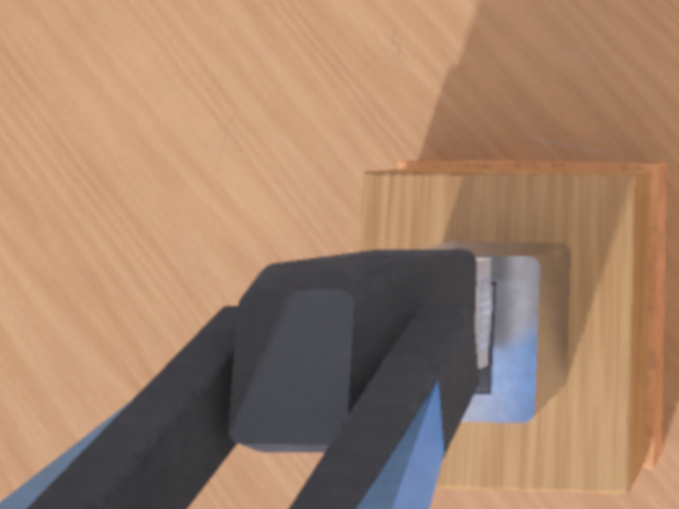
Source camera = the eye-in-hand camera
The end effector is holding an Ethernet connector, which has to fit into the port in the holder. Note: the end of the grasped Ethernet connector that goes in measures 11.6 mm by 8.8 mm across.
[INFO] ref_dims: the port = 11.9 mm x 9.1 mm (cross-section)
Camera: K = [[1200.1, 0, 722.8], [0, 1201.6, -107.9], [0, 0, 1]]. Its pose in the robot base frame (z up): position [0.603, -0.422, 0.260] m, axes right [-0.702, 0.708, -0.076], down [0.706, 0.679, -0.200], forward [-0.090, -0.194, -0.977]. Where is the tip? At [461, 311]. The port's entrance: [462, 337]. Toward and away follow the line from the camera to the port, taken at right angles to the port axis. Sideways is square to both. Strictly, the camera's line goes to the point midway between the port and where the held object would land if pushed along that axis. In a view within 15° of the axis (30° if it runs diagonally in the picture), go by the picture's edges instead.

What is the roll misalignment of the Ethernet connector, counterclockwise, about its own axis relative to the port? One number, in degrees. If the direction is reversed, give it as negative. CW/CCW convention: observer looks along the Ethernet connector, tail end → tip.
+1
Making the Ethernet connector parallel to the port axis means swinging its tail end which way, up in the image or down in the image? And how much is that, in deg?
Down, 3°
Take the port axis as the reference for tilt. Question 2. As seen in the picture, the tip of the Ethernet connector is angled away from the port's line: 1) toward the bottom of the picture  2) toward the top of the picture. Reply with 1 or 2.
1
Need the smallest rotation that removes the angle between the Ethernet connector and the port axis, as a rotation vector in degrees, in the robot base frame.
[-3, 1, 0]
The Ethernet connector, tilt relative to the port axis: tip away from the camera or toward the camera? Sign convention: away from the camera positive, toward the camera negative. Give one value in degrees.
0
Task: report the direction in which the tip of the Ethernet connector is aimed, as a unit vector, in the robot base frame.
[0.01, 0.04, -1.00]
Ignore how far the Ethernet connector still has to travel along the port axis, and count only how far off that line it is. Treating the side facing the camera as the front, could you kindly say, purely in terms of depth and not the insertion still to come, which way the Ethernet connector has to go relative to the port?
Toward the back
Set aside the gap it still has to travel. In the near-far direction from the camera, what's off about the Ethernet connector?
It's too near the camera.
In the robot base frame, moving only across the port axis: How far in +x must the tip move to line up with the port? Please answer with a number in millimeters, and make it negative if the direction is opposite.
+3.5
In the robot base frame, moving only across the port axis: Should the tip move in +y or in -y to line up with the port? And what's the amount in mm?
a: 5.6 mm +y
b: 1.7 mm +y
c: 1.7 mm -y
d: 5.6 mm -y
b
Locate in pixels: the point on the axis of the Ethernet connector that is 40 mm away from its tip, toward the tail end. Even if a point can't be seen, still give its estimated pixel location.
[310, 359]
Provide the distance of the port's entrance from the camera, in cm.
15.4 cm
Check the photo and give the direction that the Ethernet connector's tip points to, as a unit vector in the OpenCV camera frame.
[0.10, 0.24, 0.97]
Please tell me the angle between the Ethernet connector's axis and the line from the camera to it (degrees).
18°
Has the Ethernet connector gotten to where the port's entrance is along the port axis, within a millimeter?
No
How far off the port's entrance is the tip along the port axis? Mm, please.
5.0 mm
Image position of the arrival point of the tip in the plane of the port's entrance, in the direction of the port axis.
[474, 305]
